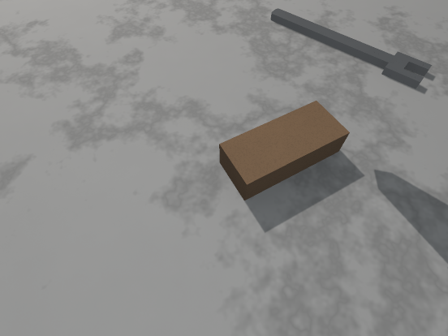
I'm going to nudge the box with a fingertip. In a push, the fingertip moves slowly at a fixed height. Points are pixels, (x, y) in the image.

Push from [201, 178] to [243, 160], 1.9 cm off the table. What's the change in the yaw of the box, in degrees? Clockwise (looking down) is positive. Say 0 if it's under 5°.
0
